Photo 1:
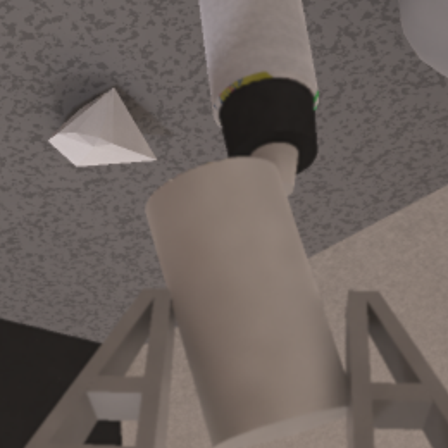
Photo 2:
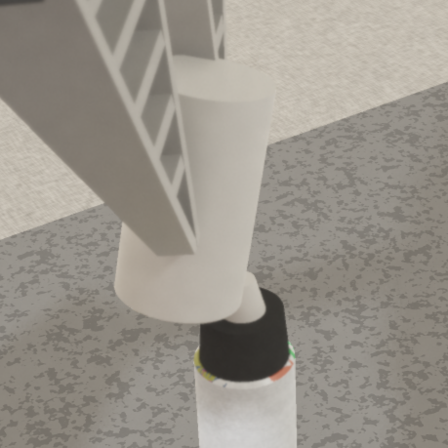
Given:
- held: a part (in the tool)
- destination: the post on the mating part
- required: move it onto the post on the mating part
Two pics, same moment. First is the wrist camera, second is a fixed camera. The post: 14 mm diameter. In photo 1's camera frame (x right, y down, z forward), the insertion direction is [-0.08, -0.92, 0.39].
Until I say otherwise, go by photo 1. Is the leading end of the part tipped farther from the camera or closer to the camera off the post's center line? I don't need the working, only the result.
Closer
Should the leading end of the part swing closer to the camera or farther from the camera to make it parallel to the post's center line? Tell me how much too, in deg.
Farther, 9°
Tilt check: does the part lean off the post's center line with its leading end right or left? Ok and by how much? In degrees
Left, 9°
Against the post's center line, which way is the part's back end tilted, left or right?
Right
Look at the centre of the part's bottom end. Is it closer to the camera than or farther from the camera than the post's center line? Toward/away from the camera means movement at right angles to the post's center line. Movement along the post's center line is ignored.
Closer
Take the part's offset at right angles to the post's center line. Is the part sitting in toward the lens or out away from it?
in
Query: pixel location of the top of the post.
[278, 190]
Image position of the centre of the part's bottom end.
[211, 191]
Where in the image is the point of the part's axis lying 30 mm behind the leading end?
[277, 407]
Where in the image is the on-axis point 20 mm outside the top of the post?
[298, 320]
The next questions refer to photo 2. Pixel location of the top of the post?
[241, 278]
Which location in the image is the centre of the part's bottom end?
[178, 293]
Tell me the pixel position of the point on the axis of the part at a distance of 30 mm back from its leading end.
[206, 97]
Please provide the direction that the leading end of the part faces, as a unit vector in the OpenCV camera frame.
[-0.16, 0.91, 0.37]
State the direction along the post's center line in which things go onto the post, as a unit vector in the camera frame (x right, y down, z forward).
[0.01, 0.86, 0.51]
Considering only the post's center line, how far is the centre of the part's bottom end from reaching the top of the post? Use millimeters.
3.3 mm
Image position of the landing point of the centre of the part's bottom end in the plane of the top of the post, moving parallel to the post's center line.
[179, 312]
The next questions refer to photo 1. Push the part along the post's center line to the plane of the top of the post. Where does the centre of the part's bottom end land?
[208, 169]
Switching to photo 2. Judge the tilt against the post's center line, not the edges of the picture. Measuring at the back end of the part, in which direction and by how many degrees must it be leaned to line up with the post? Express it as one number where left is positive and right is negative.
+11°
